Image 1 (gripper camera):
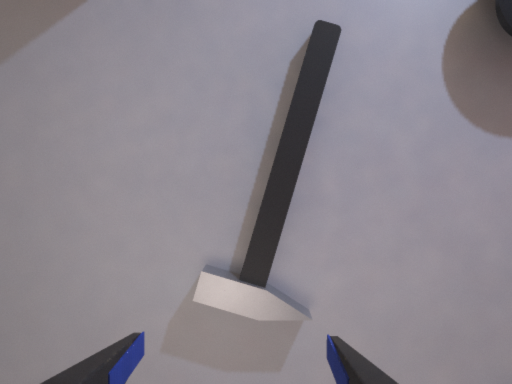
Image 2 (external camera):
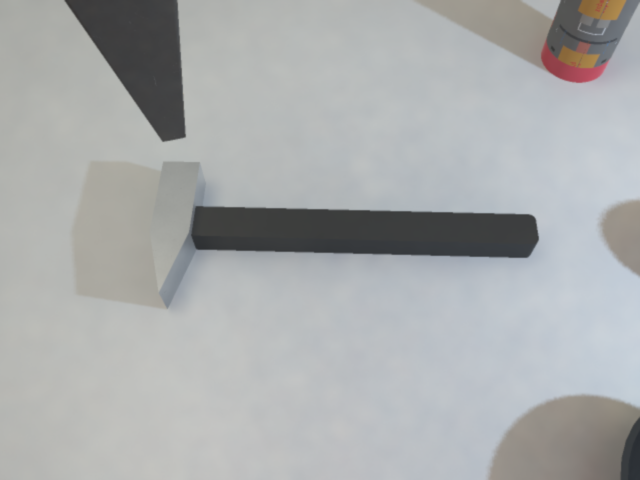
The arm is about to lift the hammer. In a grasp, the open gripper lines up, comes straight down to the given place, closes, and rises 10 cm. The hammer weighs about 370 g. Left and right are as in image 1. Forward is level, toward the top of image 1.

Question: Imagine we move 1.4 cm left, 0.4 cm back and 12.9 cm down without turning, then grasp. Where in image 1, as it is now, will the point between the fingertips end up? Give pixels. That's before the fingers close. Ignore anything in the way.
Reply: (230, 275)

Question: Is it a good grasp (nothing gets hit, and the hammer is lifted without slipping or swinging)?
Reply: Yes.
